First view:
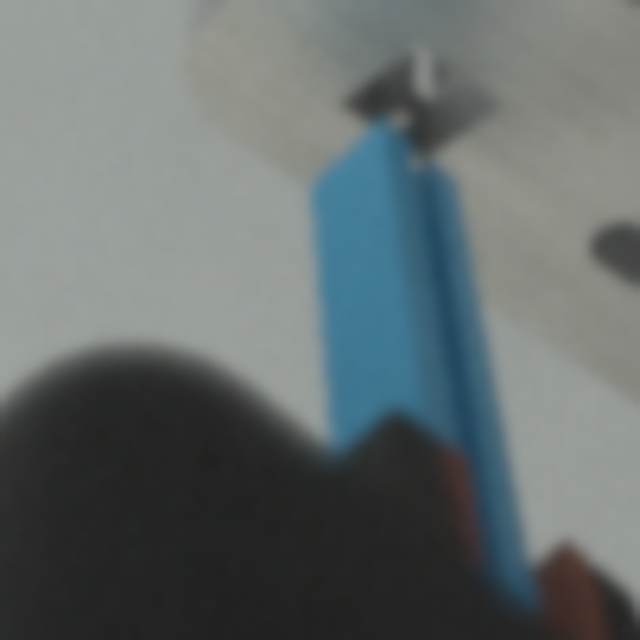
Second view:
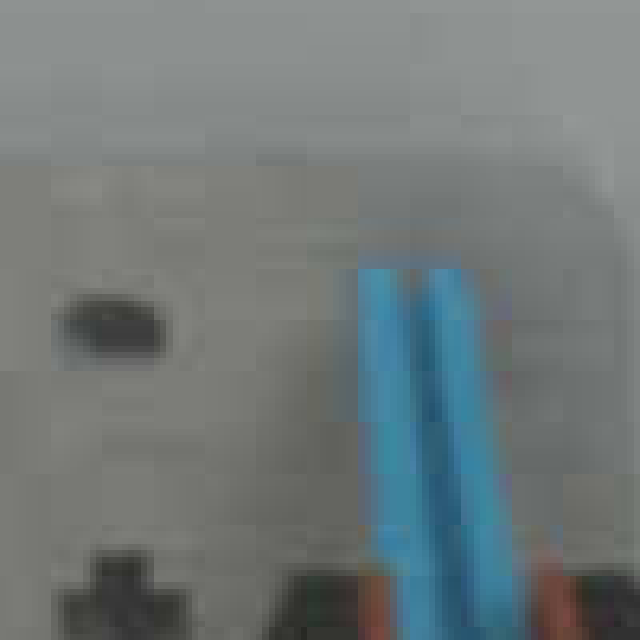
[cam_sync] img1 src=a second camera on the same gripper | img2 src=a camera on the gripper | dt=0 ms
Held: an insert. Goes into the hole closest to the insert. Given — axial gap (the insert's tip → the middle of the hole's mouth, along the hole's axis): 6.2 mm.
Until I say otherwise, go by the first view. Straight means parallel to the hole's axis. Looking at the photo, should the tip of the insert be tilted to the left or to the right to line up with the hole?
To the right.
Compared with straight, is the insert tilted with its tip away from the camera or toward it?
It's tilted with its tip away from the camera.
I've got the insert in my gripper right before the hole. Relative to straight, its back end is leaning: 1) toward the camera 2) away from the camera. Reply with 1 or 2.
1
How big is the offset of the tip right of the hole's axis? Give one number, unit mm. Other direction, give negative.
-2.5
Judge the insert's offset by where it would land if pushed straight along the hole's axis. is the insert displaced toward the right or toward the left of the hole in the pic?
toward the left
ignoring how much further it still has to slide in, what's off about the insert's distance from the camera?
it's too far
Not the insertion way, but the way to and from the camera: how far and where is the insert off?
2.4 mm too far from the camera
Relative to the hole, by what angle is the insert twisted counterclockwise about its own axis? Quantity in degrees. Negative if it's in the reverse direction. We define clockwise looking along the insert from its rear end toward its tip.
-3
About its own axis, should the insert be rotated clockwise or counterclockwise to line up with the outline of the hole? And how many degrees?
3° counterclockwise
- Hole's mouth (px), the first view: x=420, y=104
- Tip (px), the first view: x=382, y=179
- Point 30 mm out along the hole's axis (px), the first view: x=397, y=405
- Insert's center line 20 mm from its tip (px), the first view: x=401, y=316
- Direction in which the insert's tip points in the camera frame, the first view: [0.00, -0.40, 0.91]
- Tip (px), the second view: x=410, y=308
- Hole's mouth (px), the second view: x=410, y=334
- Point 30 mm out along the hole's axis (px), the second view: x=385, y=428
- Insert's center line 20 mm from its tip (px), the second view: x=427, y=449
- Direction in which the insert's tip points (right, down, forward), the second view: [0.00, -0.40, 0.91]
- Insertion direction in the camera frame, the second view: [0.12, -0.10, 0.99]
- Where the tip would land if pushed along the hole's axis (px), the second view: x=414, y=292
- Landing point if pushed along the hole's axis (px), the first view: x=388, y=123
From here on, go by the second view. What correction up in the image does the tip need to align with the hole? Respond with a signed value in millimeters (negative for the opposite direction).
-3.5
